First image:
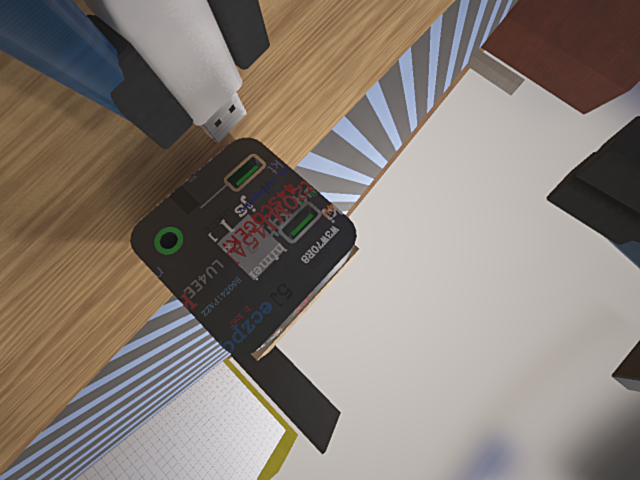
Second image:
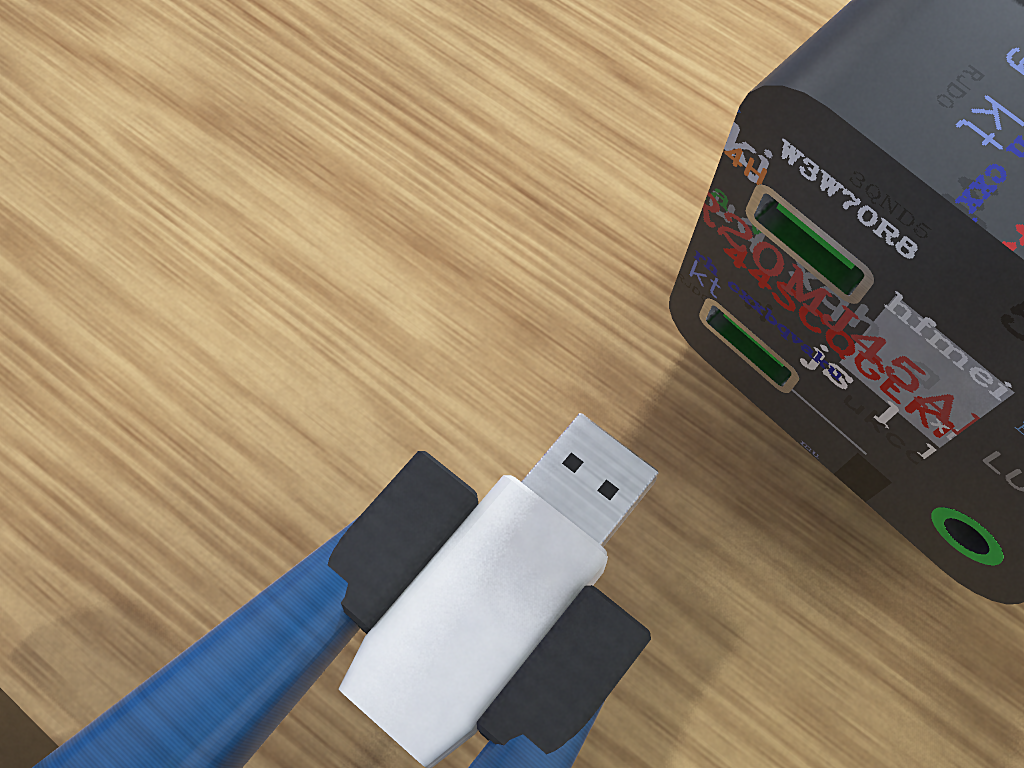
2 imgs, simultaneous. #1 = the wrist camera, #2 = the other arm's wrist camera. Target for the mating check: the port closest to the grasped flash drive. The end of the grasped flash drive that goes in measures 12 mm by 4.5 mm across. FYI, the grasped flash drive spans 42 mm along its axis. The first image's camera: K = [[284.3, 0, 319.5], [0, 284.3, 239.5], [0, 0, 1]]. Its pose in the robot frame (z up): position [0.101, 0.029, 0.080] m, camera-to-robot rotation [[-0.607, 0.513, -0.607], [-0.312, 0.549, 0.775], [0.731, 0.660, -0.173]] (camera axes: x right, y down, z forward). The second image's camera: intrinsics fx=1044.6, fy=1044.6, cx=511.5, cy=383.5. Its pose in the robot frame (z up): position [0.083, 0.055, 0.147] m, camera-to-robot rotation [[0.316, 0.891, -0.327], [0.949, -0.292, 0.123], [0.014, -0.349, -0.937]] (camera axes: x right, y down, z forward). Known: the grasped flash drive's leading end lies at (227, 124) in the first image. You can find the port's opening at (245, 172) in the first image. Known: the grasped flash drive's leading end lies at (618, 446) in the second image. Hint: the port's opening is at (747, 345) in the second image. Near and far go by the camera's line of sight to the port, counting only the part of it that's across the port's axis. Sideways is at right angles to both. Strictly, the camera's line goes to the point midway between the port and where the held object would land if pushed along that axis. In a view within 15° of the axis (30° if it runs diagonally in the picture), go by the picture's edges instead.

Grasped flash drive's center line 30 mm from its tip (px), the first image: (163, 23)
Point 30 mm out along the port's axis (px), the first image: (214, 111)
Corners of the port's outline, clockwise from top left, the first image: (226, 179), (253, 155), (263, 165), (236, 189)
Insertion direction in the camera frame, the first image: [-0.01, 0.26, 0.96]
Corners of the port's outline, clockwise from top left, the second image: (713, 303), (793, 372), (782, 387), (705, 320)
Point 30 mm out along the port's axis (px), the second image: (578, 513)
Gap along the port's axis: 20 mm
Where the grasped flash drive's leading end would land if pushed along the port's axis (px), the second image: (725, 340)
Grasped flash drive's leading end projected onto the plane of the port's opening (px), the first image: (244, 161)
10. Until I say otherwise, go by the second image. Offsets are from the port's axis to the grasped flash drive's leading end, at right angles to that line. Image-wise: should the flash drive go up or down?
Down
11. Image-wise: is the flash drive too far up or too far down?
Too far up
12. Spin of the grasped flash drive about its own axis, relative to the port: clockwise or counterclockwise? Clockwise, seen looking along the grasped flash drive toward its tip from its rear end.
Counterclockwise
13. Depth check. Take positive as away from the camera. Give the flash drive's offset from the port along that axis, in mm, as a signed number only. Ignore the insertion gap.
+3
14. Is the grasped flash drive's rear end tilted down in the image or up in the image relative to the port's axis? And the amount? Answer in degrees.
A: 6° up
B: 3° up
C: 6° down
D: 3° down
C
